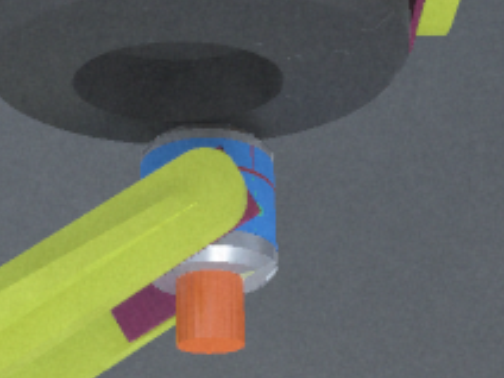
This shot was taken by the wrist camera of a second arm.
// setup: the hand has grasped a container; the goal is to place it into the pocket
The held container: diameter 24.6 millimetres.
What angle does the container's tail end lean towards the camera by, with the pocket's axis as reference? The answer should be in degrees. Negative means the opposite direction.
11
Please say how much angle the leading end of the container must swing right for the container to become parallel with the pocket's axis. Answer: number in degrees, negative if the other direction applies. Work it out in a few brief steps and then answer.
Leading end at x=206, y=151
30 mm back along its center line: x=210, y=309
If it were straight, that would be at x=213, y=315
The difference has a component of 3.1 px left
At about 5.45 px/mm, that's 3.1 / 5.45 = 0.6 mm
Its tail end leans asin(0.6 / 30) = 1° that way, so its leading end points right
Answer: -1
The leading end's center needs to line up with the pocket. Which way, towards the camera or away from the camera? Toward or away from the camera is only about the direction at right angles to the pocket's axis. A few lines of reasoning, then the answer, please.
Leading end at x=206, y=151, pocket at x=179, y=86
Gap along the axis ≈ 3.3 mm
Pushed straight in, it lands at x=205, y=133
Its miss has a component of 47.0 px away from the camera
Scale that way ≈ 2.03 px/mm
Offset = 47.0 / 2.03 = 23.2 mm
Answer: Towards
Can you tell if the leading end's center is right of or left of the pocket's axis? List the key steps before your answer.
Leading end at x=206, y=151, pocket at x=179, y=86
Gap along the axis ≈ 3.3 mm
Pushed straight in, it lands at x=205, y=133
Its miss has a component of 24.2 px right
Scale that way ≈ 5.88 px/mm
Offset = 24.2 / 5.88 = 4.1 mm
Answer: Right
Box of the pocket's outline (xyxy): [72, 41, 283, 121]
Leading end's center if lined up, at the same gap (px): x=180, y=108
